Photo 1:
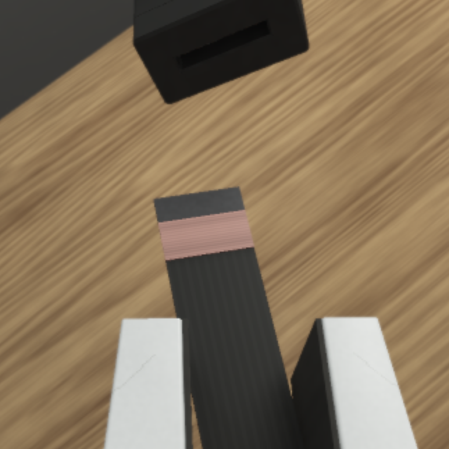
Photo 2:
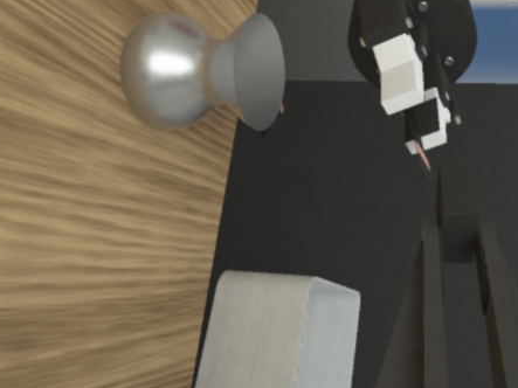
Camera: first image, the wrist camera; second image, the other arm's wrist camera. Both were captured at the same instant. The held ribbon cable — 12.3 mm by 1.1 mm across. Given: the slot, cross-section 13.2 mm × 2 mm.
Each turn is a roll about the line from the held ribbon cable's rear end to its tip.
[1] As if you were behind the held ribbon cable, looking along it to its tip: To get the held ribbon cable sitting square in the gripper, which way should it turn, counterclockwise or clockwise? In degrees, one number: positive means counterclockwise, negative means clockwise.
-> -2
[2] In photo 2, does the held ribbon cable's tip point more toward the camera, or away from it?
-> toward
